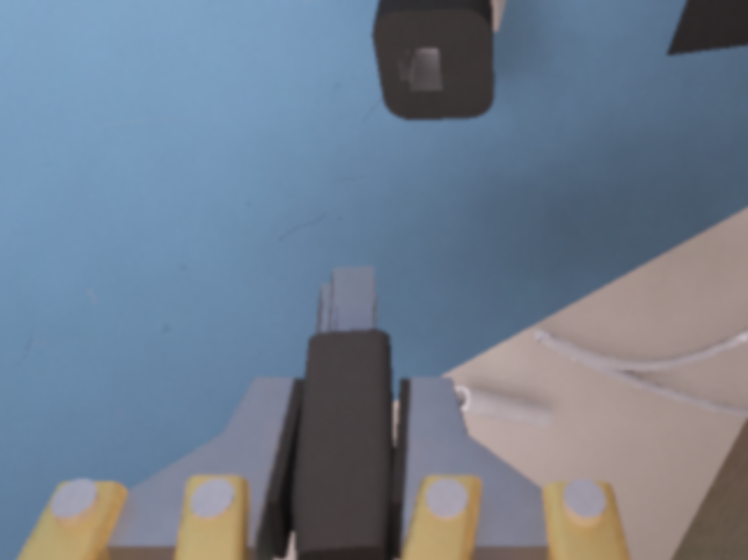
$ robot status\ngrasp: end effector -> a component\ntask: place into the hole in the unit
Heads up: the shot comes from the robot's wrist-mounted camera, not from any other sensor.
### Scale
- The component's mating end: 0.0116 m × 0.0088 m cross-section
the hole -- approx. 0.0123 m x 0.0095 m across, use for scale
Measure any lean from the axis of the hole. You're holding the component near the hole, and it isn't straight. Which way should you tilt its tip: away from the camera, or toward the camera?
toward

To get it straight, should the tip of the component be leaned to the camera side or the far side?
Lean it 10° to the camera side.

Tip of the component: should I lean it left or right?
Right.

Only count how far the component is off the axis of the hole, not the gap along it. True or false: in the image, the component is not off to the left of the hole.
False

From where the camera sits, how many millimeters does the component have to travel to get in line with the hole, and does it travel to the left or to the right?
7.7 mm, to the right
